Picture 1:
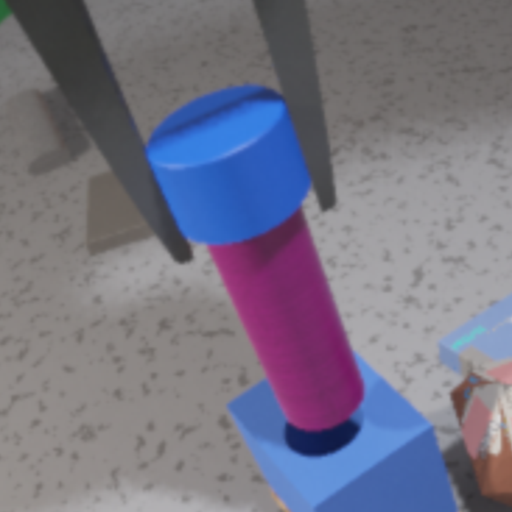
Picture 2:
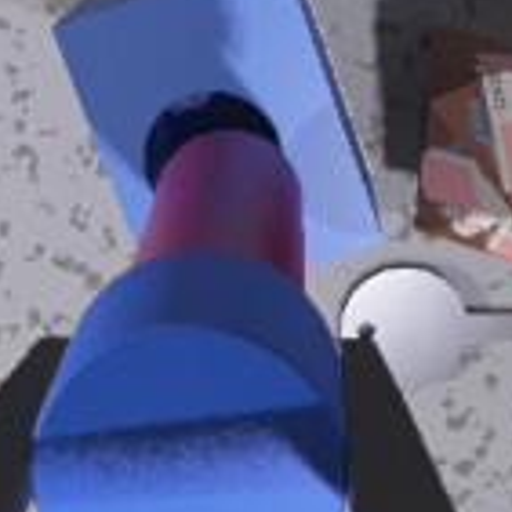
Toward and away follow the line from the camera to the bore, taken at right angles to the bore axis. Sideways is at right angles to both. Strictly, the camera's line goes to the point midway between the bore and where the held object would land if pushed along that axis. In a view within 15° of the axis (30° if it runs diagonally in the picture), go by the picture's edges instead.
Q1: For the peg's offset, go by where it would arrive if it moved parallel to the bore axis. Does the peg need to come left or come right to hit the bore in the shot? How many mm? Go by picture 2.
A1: Left, 4.0 mm

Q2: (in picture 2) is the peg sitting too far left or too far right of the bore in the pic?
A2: too far right

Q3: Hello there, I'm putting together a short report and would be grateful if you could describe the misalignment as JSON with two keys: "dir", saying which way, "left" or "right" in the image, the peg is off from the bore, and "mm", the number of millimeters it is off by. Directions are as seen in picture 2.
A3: {"dir": "right", "mm": 4.0}

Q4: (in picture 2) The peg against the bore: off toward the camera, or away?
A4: away

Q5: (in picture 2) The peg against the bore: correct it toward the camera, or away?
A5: toward the camera

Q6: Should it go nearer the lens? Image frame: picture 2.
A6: Yes
